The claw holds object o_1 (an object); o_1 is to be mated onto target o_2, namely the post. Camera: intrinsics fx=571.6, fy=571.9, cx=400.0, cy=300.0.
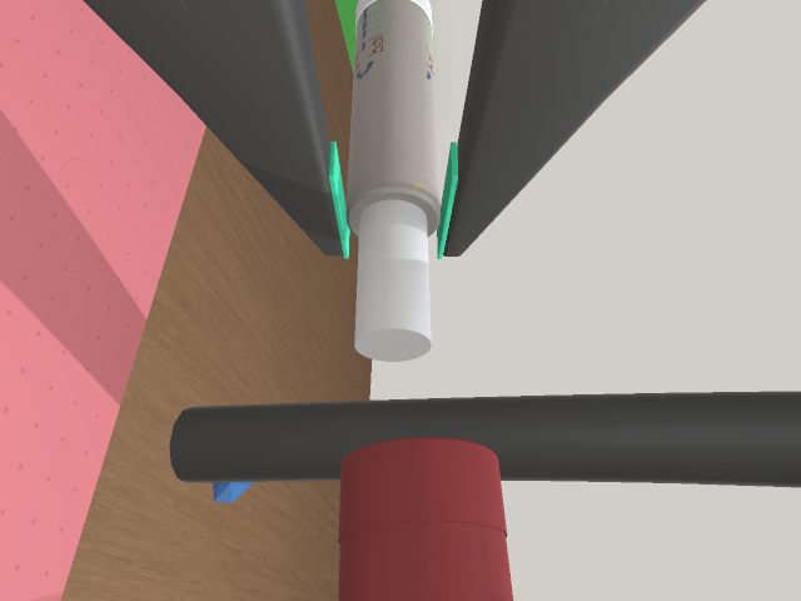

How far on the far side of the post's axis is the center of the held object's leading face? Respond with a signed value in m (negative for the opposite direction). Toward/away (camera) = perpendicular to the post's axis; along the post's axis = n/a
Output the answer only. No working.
0.001

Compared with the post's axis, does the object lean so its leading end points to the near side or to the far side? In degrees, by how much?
far side, 3.3°

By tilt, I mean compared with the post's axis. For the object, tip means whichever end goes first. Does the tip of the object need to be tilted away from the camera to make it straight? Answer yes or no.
no

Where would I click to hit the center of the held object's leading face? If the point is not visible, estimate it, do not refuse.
[419, 463]

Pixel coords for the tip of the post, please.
[392, 346]

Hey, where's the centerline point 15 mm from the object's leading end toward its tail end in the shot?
[424, 578]

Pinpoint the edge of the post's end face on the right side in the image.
[431, 345]

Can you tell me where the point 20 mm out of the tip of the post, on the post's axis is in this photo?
[392, 473]

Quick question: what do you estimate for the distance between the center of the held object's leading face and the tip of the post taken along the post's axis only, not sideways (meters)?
0.018 m

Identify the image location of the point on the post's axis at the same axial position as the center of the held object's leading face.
[392, 462]

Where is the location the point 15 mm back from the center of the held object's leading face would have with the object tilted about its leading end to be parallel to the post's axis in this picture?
[421, 578]

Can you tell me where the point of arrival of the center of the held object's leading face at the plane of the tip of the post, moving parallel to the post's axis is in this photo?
[416, 347]
